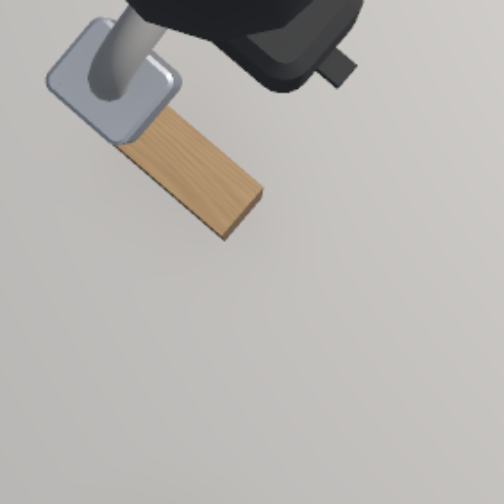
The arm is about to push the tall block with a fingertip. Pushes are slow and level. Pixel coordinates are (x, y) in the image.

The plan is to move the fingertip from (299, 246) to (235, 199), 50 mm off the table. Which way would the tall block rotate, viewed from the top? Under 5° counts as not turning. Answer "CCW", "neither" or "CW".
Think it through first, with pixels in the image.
In the image, it goes mostly left.
The center of mass is at (179, 161).
The push's line passes through the center of mass.
Pushing left, through the center of mass, slides it with almost no turn.
Answer: neither
